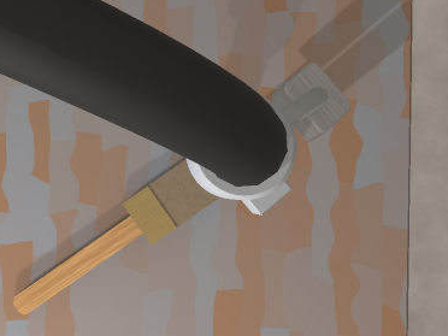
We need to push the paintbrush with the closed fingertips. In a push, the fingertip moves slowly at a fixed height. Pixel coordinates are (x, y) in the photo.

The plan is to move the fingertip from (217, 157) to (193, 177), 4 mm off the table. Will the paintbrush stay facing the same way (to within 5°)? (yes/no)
yes
